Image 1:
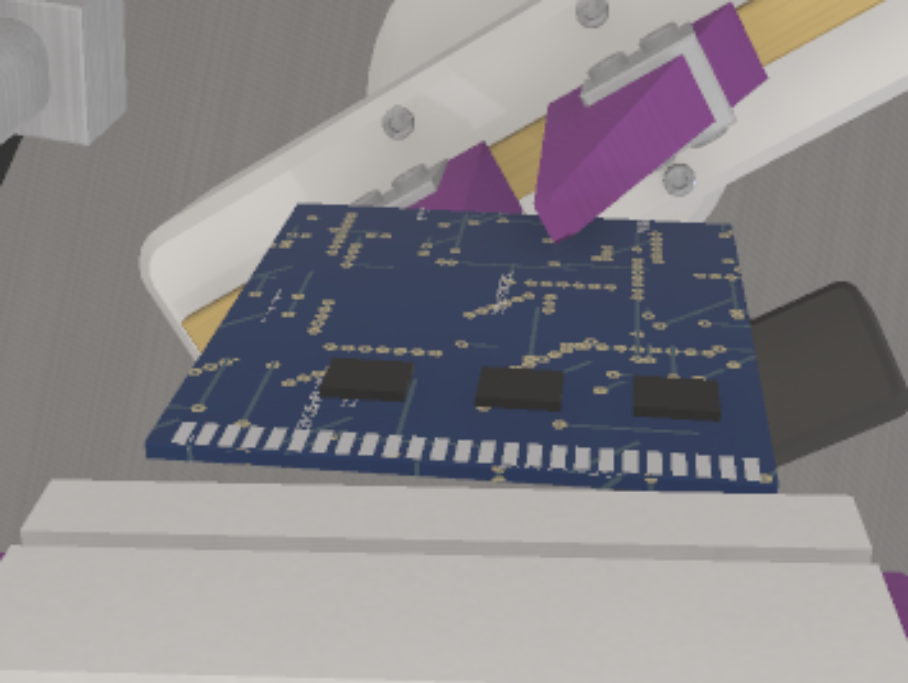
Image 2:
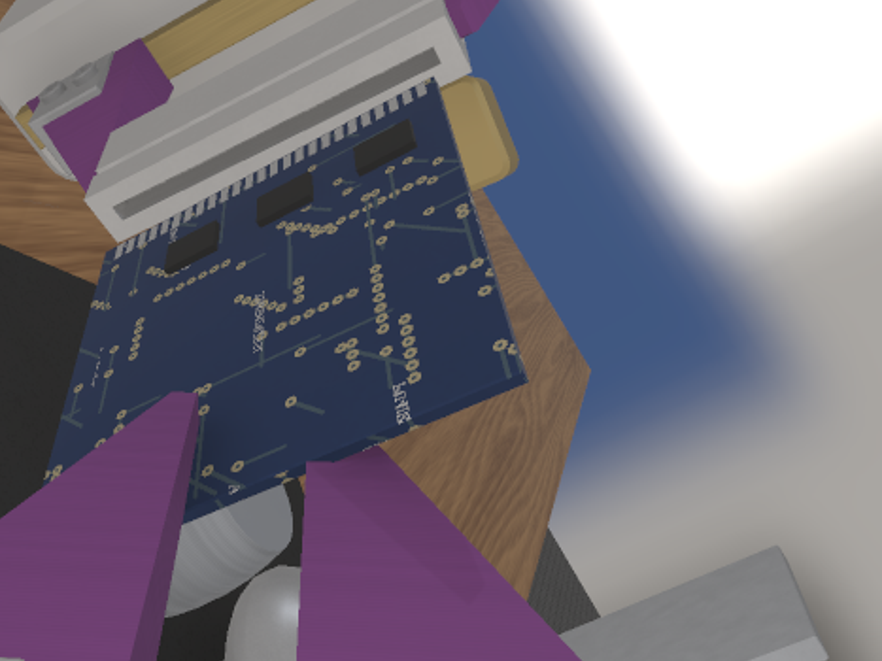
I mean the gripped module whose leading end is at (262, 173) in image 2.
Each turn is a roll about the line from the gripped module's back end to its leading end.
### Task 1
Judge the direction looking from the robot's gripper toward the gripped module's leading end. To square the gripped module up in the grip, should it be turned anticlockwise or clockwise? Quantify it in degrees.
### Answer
31° clockwise
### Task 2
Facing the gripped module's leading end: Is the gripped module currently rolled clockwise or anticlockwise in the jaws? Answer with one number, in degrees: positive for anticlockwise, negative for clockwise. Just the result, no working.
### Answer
-31
